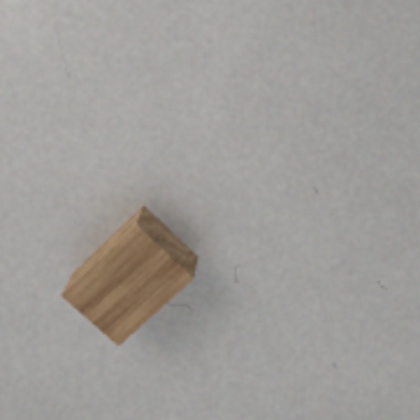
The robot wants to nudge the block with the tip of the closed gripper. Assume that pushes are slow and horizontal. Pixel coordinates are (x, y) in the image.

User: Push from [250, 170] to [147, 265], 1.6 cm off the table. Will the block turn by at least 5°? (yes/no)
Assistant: no
